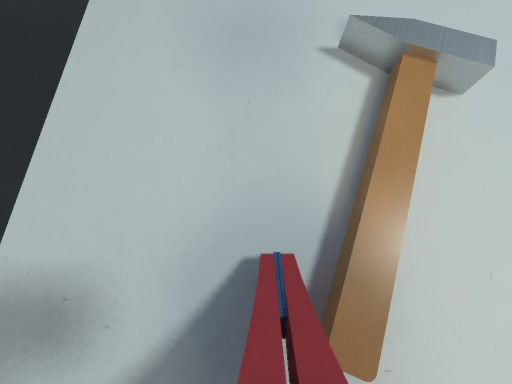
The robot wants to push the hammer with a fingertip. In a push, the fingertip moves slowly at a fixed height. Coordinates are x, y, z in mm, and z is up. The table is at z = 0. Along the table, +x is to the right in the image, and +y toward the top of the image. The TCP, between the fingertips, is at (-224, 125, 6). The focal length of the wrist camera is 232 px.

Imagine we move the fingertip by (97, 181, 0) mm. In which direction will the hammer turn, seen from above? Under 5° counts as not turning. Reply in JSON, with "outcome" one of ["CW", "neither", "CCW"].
{"outcome": "CW"}

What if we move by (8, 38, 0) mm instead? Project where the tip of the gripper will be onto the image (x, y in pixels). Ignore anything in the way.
(289, 191)
